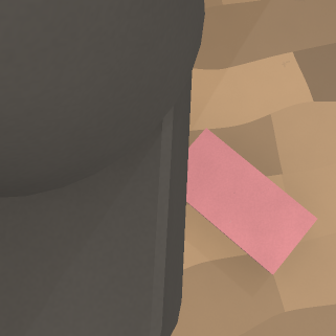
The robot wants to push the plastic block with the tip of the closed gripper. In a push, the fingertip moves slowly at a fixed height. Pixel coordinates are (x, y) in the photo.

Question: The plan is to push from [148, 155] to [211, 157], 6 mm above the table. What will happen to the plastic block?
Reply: It slides, and turns clockwise by about 15° (seen from above).
